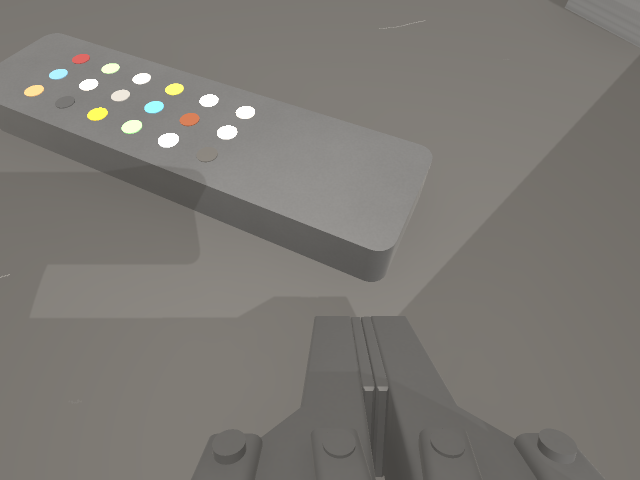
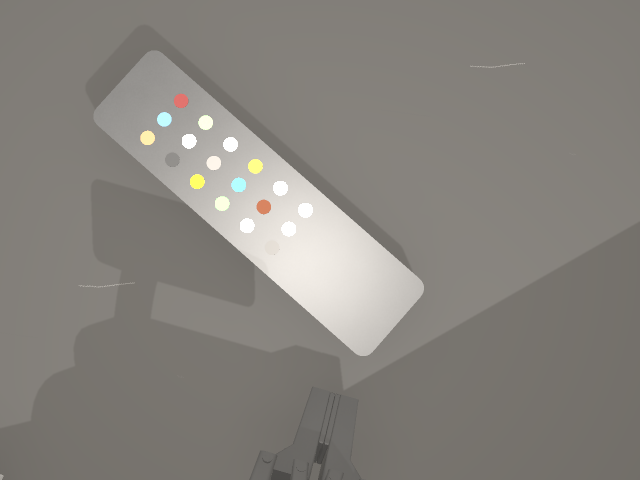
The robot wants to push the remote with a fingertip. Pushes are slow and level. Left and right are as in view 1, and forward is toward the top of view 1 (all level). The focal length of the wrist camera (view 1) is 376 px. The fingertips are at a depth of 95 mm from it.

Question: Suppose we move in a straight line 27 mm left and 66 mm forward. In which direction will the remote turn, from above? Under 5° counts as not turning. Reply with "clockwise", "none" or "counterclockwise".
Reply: counterclockwise

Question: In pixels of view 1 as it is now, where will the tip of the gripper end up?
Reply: (271, 165)

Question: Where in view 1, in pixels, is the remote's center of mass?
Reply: (188, 136)

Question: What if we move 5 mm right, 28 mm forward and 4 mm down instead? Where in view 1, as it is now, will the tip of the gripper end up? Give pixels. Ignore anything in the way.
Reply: (369, 265)

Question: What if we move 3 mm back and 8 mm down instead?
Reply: (357, 372)

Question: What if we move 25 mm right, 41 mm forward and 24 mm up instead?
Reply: (452, 167)
